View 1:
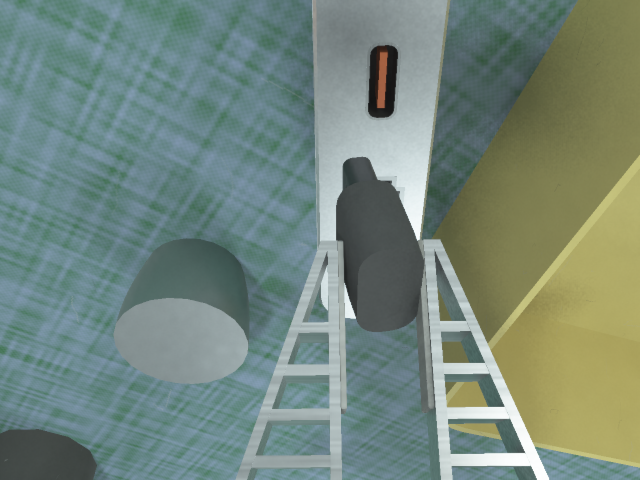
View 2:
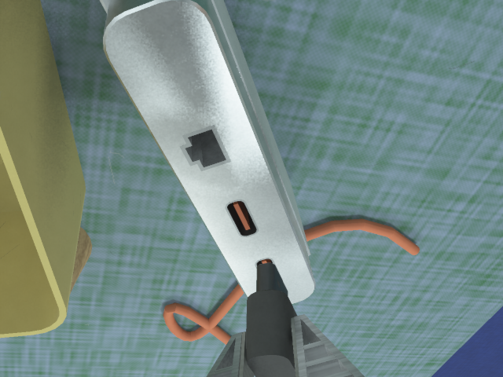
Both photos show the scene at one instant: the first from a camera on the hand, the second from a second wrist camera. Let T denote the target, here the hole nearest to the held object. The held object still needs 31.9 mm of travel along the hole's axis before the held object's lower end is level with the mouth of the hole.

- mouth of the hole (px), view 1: (382, 82)
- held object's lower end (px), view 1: (355, 193)
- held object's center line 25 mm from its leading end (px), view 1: (387, 285)
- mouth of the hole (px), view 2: (242, 219)
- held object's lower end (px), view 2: (272, 279)
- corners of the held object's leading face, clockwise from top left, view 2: (254, 264), (273, 261), (289, 293), (271, 296)
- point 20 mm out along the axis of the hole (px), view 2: (249, 265)
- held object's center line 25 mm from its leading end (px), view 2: (273, 365)
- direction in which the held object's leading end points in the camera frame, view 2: [0.02, -0.73, 0.68]
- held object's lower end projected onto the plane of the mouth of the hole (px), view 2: (257, 200)
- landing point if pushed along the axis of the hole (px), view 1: (349, 107)
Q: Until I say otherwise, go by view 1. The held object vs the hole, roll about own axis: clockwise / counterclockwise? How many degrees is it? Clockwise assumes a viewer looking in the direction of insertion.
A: 0 degrees
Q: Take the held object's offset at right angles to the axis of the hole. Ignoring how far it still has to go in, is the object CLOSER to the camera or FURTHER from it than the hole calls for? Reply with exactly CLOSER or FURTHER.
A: FURTHER
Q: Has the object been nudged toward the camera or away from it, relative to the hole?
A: Away from it
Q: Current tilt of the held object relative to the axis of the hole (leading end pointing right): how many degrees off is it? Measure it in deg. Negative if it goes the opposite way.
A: -9
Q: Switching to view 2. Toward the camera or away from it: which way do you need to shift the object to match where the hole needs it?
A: Away
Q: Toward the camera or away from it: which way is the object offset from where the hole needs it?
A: Toward
